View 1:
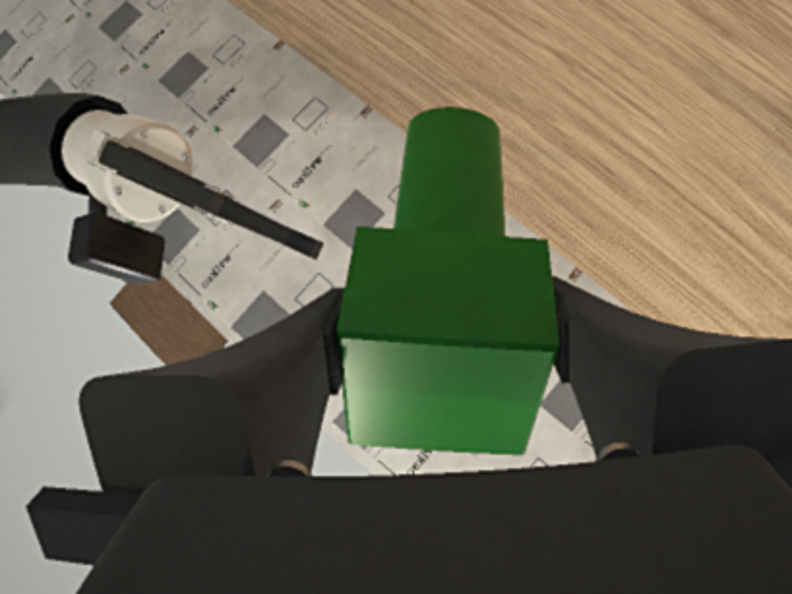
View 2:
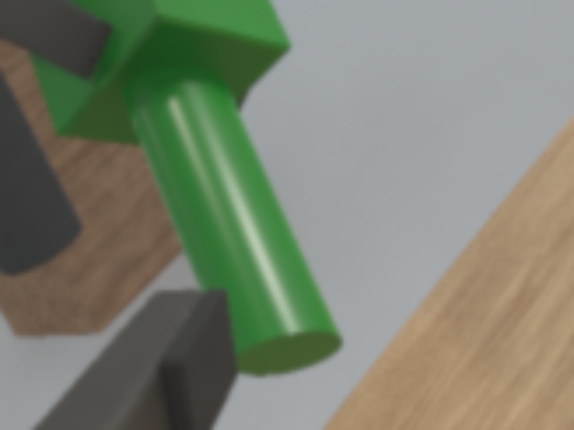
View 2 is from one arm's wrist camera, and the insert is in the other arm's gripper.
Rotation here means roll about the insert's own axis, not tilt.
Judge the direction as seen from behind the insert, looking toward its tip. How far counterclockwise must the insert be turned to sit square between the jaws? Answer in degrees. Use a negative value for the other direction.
6
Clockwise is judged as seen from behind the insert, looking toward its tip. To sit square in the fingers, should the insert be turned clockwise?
No
